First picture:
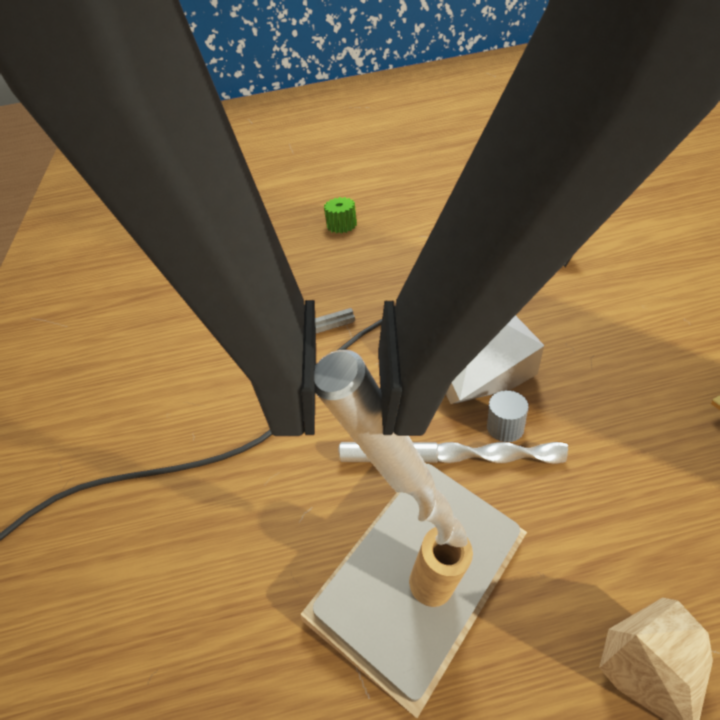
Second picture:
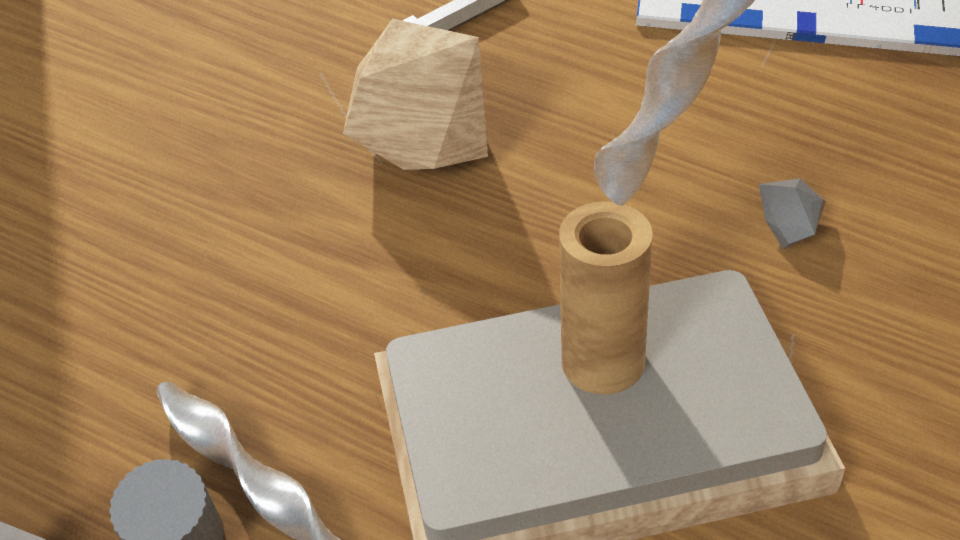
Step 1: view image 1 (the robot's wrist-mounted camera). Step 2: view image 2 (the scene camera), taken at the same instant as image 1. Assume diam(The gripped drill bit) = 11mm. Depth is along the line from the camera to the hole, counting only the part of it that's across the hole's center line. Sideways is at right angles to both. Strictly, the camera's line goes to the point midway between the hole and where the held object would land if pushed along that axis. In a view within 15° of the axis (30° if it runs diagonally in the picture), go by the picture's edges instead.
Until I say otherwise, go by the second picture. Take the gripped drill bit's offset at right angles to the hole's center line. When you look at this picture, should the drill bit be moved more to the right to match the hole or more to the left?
left

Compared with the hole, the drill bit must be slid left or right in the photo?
Left

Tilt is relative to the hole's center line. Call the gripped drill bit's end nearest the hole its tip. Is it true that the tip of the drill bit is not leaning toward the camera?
Yes

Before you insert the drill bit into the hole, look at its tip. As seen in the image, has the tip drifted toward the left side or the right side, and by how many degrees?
The left side, 20 degrees

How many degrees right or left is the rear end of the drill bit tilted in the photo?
20° right.

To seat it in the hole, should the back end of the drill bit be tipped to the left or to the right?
left
